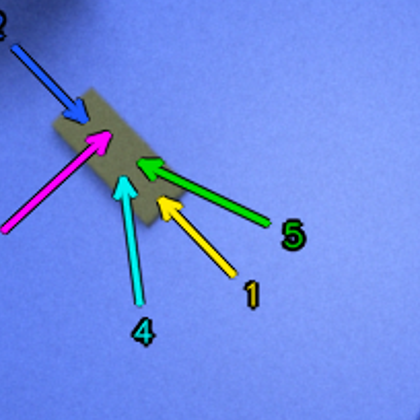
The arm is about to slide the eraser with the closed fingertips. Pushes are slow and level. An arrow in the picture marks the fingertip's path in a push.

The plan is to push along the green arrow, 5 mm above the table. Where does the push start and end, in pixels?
From (266, 223) to (141, 163)

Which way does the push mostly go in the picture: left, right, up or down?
left

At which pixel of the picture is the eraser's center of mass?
(120, 157)

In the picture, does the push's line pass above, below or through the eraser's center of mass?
Through it

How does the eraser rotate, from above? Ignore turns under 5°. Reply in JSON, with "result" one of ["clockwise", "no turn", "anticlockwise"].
{"result": "no turn"}
